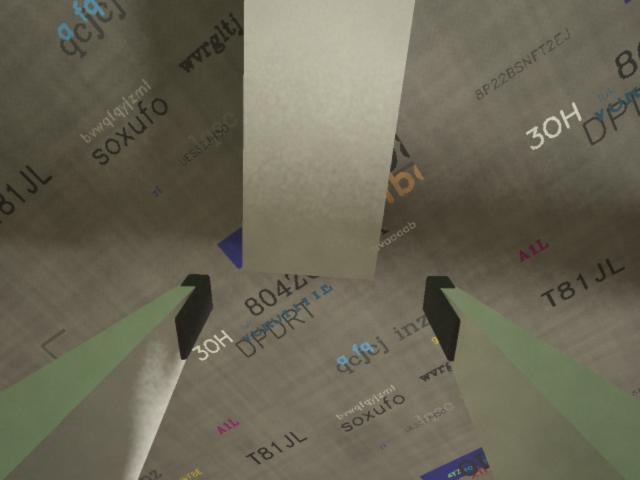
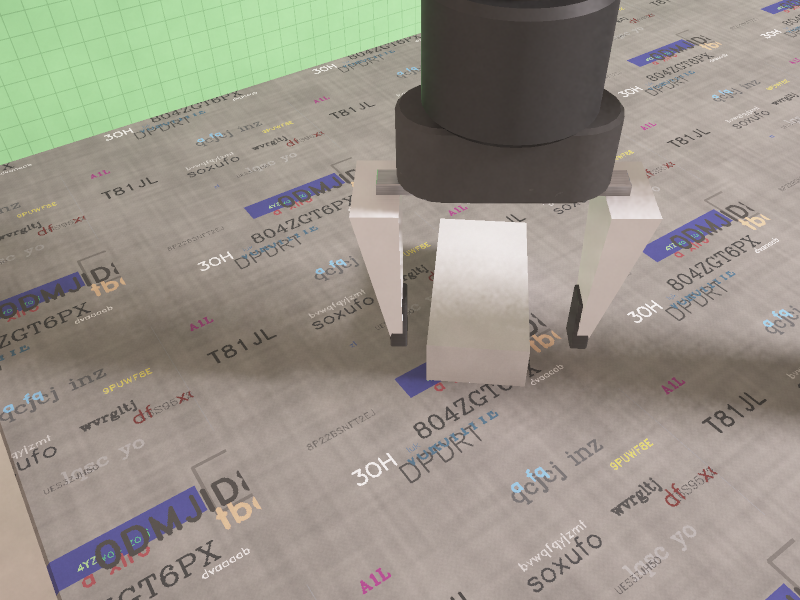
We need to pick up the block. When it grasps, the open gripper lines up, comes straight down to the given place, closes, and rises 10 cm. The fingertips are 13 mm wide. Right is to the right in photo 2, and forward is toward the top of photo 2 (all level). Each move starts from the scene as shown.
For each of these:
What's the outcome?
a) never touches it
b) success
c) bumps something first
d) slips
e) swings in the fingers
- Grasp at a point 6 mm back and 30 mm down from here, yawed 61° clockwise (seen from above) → c
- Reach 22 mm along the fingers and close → b
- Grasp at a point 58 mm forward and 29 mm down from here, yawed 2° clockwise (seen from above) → b
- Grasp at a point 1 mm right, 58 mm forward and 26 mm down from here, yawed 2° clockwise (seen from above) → b
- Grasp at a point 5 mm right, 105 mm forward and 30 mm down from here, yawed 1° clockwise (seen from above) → b
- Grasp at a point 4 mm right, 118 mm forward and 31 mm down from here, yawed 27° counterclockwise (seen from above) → d
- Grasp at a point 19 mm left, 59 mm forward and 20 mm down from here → c
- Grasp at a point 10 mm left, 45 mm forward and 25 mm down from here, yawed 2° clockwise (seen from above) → b
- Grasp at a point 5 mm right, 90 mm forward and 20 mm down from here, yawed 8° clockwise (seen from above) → b
